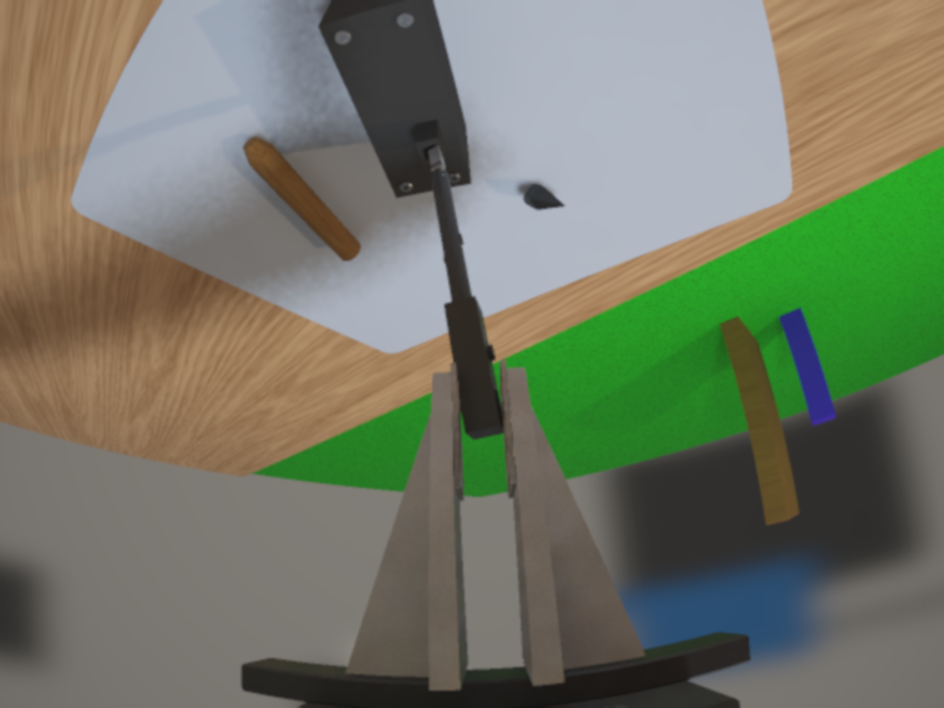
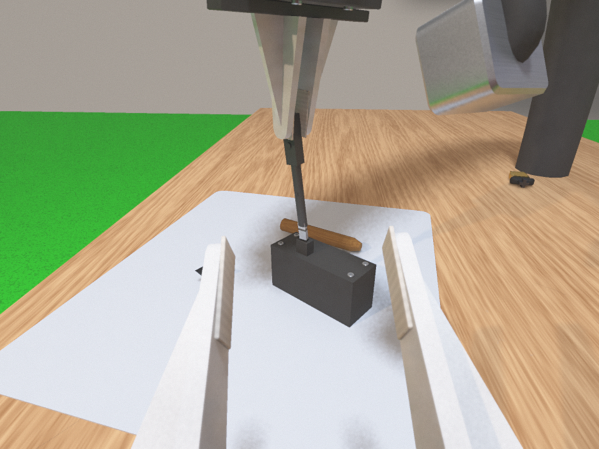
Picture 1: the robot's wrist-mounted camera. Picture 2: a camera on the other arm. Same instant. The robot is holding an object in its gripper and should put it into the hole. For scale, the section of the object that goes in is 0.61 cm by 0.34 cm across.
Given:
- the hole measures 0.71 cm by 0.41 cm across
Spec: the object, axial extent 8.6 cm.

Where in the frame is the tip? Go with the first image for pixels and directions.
[435, 153]
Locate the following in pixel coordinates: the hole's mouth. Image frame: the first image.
[430, 153]
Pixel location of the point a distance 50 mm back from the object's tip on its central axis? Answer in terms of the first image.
[460, 289]
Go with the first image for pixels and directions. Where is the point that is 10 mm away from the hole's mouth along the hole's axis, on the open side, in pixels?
[430, 174]
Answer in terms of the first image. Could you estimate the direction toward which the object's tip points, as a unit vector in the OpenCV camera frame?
[-0.17, -0.91, 0.38]
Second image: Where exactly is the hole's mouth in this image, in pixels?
[304, 239]
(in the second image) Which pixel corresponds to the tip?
[304, 238]
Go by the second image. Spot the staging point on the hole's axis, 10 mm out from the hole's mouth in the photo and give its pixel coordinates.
[304, 226]
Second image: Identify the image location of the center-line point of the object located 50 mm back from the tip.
[296, 171]
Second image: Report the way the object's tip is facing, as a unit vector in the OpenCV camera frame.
[0.10, 0.87, 0.47]
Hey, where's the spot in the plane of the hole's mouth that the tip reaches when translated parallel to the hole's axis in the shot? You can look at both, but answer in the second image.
[304, 240]
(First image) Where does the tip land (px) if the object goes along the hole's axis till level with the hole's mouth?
[435, 149]
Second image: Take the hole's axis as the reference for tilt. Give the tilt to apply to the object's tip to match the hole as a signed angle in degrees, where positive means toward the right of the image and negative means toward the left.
-6°
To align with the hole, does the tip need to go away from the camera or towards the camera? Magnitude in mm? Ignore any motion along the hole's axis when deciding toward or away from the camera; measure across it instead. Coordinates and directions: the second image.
Away, 2.3 mm
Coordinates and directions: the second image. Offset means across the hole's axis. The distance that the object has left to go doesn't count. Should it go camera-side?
No.
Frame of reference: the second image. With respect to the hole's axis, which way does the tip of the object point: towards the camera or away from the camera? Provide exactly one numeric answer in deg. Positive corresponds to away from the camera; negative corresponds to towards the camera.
2
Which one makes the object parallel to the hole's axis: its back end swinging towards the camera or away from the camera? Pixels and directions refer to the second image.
Away
